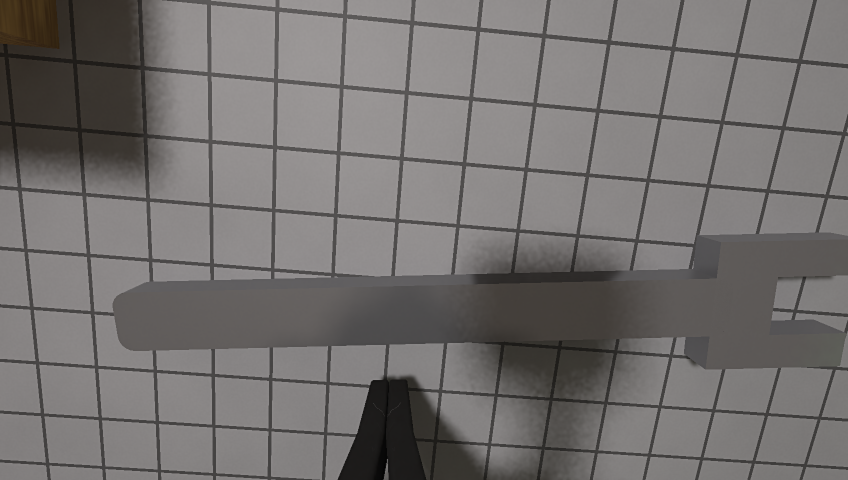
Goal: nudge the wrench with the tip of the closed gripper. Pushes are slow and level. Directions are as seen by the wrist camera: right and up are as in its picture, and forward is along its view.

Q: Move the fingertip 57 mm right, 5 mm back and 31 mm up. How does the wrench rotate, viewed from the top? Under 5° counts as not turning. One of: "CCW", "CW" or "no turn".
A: no turn

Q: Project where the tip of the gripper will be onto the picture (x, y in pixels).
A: (574, 301)

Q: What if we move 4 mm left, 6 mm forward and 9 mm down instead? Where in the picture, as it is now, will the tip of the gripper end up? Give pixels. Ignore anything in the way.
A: (378, 416)
